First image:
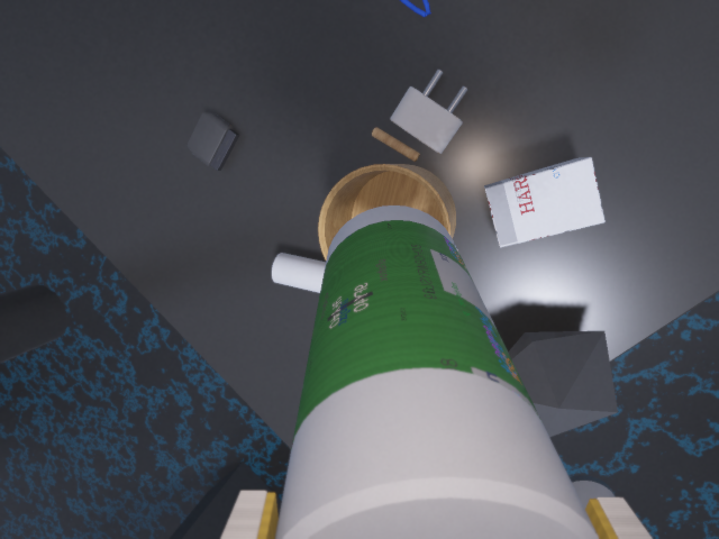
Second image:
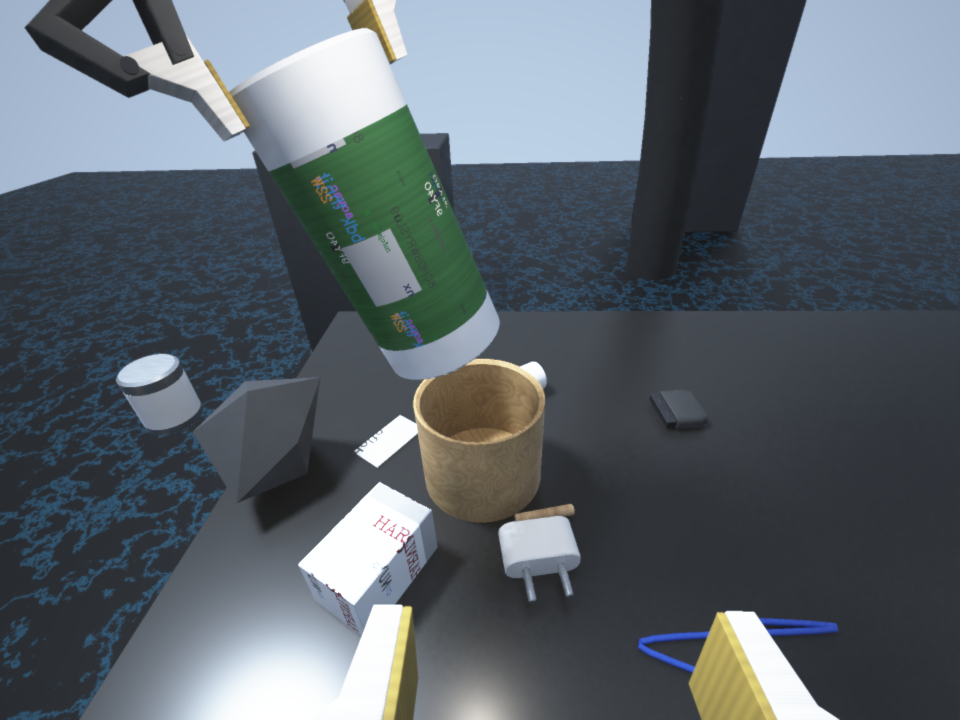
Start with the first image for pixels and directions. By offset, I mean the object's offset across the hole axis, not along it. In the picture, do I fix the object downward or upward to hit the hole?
Fix it upward in the picture.
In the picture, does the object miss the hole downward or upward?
It misses downward in the picture.
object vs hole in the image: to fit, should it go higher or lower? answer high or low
high
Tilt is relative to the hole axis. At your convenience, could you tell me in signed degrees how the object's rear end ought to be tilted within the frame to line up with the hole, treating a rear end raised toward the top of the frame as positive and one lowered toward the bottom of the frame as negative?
+13°
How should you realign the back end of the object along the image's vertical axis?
Tilt it up
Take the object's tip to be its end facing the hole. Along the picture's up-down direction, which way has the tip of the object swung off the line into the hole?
Upward
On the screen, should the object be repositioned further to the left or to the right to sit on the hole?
It should be repositioned further to the left.
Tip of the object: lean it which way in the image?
Right
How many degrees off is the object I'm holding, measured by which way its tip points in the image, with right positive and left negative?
-15°
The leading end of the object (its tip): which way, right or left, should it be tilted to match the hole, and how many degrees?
Right, 15°
